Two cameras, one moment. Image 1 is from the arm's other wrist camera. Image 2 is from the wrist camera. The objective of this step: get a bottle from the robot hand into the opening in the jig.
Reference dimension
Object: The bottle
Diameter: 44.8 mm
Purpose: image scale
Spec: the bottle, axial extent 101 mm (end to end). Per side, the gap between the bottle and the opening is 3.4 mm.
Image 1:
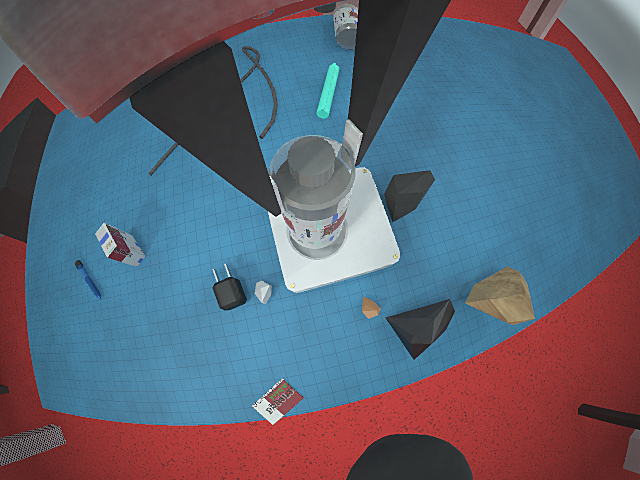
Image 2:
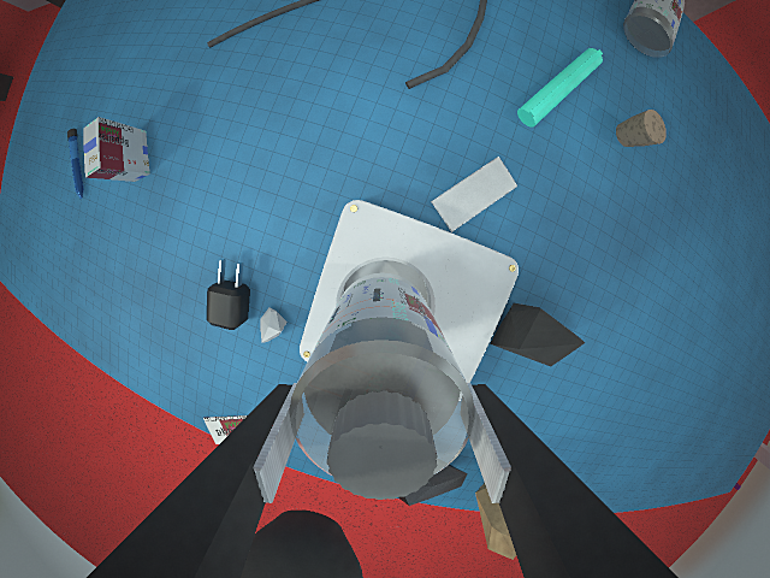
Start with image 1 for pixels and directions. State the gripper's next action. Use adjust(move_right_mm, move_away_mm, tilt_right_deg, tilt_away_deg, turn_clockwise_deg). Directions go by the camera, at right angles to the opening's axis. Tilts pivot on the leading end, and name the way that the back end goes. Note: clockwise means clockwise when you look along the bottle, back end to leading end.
adjust(1.8, 0.5, 0, 0, 0)
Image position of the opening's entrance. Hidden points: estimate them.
(317, 229)
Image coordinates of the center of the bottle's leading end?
(314, 222)
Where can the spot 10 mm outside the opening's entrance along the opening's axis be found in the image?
(317, 225)
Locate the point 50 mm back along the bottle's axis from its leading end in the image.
(313, 198)
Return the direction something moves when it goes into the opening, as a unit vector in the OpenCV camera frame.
[0.01, 0.27, 0.96]
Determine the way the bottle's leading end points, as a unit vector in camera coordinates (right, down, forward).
[0.01, 0.27, 0.96]
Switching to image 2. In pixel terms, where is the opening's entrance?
(385, 307)
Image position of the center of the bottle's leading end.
(382, 317)
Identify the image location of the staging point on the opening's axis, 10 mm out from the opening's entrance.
(385, 312)
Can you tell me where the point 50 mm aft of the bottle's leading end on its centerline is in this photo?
(382, 360)
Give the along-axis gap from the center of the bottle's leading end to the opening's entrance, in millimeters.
21 mm
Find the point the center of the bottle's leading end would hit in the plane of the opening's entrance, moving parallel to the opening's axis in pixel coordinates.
(382, 306)
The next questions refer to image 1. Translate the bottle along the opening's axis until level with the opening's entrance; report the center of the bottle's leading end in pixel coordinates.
(315, 229)
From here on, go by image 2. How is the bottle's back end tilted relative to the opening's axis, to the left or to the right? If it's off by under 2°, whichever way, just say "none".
none
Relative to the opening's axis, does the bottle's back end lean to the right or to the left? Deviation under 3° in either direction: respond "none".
none
